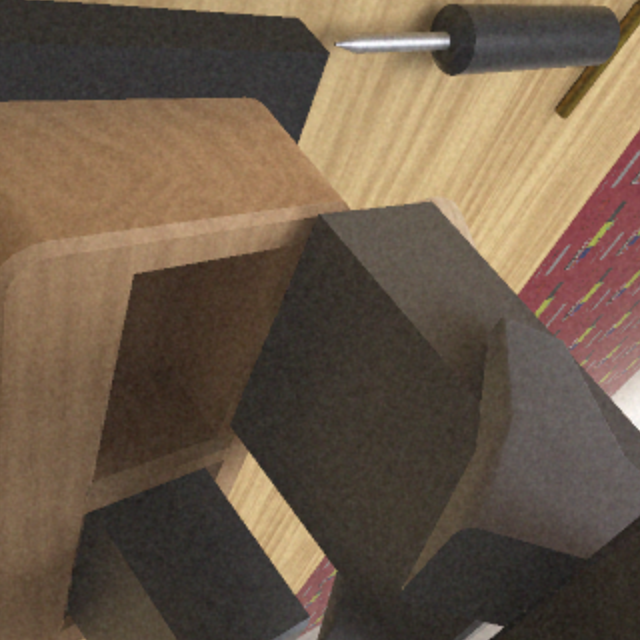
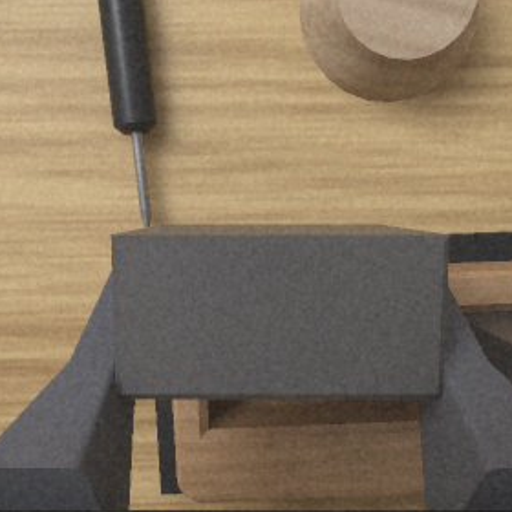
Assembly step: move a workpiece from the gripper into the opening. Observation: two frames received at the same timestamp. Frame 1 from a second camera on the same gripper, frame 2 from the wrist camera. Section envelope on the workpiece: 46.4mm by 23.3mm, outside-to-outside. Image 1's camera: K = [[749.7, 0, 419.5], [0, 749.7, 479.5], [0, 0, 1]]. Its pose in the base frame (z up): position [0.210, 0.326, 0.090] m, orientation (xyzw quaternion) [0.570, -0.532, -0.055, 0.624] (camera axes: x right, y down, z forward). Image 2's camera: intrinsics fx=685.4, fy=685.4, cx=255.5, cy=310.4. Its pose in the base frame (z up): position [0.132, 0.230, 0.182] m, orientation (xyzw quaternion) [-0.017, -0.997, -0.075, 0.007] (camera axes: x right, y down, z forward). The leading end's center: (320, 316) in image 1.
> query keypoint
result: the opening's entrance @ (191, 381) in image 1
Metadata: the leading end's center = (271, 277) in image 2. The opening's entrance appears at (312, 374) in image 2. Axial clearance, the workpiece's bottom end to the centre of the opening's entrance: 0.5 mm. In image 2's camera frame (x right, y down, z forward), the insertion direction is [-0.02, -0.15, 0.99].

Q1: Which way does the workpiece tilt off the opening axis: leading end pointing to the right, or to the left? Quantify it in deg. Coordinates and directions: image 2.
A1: right, 1°
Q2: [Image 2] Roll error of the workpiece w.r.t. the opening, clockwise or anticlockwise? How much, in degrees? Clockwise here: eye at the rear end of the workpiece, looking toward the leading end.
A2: clockwise, 2°
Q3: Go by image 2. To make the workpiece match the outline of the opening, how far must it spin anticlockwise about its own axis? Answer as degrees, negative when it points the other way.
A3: +2
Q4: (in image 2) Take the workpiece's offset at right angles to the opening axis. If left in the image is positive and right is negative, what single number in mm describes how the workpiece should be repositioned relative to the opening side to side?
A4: -9.4 mm
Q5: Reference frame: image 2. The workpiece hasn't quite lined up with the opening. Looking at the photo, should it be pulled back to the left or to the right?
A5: It should be pulled back to the right.
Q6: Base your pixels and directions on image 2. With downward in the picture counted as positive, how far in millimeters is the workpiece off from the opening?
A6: -22.0 mm
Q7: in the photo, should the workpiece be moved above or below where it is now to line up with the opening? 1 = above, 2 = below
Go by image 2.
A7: 2
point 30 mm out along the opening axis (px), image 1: (300, 532)
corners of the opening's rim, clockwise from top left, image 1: (142, 284), (301, 253), (223, 444), (98, 491)
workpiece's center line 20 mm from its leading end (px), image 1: (392, 405)
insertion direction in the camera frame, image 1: [-0.60, -0.77, 0.22]
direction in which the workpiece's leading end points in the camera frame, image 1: [-0.61, -0.76, 0.23]
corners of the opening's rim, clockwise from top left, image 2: (203, 324), (419, 315), (419, 423), (208, 432)
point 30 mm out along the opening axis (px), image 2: (329, 414)
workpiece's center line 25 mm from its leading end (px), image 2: (274, 291)
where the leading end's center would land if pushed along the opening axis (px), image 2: (271, 277)
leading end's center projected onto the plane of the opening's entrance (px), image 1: (318, 314)
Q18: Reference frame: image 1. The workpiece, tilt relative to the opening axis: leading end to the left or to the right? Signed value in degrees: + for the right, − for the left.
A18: -1
